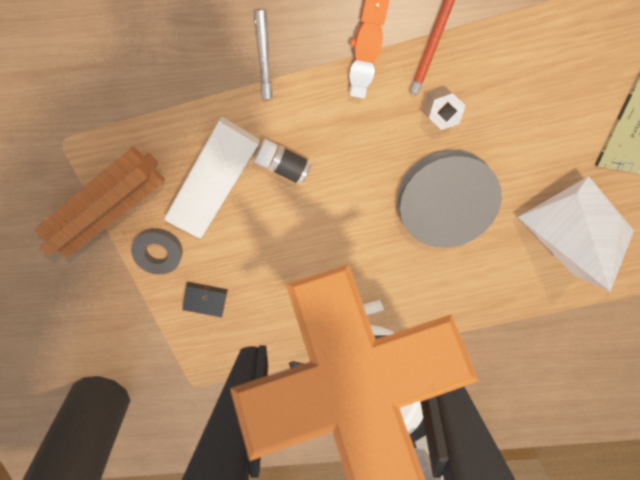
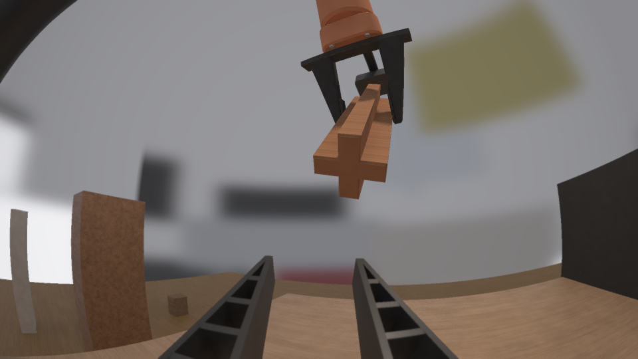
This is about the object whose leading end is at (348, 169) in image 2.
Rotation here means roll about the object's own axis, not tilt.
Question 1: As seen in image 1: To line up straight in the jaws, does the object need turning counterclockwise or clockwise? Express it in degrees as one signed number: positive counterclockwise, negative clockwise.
-18.2
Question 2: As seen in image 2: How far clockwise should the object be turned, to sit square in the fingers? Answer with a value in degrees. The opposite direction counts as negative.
-18.2
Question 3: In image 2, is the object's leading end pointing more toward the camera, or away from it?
toward
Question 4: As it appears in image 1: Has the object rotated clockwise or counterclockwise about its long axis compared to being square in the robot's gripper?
counterclockwise
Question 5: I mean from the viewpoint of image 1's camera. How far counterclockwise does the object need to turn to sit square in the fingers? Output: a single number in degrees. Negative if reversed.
-18.2
